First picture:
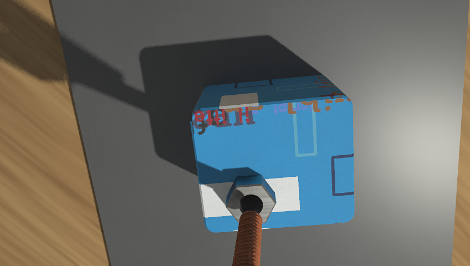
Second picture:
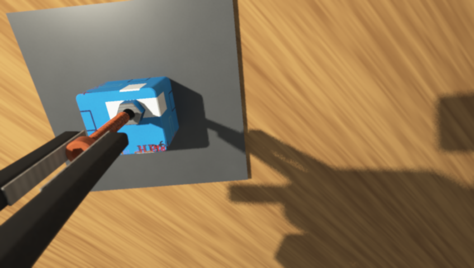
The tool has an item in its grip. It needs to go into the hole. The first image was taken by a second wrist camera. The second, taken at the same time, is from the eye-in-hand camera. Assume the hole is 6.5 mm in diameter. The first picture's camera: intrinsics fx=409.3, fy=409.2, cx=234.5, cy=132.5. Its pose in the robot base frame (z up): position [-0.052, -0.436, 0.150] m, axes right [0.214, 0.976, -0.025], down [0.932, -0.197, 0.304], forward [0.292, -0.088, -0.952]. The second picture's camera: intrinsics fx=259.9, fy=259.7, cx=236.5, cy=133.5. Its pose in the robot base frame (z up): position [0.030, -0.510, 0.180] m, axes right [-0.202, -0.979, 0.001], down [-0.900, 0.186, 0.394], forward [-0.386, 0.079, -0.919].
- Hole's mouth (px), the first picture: x=250, y=205
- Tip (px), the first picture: x=250, y=219
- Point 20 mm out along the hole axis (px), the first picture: x=252, y=247
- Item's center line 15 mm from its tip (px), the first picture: x=246, y=257
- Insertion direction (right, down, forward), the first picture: [0.02, -0.30, 0.95]
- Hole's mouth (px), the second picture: x=128, y=114
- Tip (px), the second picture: x=123, y=117
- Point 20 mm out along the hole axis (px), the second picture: x=111, y=128
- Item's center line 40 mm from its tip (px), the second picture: x=85, y=149
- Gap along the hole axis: 6.4 mm
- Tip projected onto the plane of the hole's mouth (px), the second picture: x=128, y=113
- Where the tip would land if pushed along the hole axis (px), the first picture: x=250, y=207
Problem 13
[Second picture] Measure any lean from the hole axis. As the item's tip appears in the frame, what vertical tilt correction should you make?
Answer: Tip tilted up
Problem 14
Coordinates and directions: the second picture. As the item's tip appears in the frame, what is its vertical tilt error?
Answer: Tip tilted down
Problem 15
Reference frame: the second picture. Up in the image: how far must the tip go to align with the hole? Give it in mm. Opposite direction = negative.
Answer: -0.7
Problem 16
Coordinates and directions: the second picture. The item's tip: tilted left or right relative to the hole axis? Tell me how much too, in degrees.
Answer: Left, 4°
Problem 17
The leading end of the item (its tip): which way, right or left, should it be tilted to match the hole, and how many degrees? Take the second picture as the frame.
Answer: Right, 4°
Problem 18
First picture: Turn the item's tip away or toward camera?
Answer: away
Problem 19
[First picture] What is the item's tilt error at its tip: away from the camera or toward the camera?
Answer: The tip is off by 3° toward the camera.
